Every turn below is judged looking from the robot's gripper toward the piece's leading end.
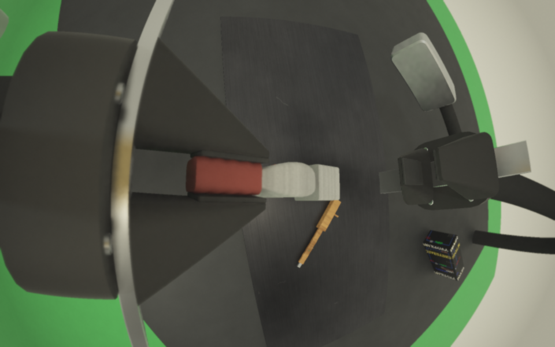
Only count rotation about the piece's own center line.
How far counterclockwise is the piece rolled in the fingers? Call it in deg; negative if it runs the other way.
6
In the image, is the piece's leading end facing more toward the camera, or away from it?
away
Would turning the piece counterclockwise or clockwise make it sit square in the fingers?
clockwise
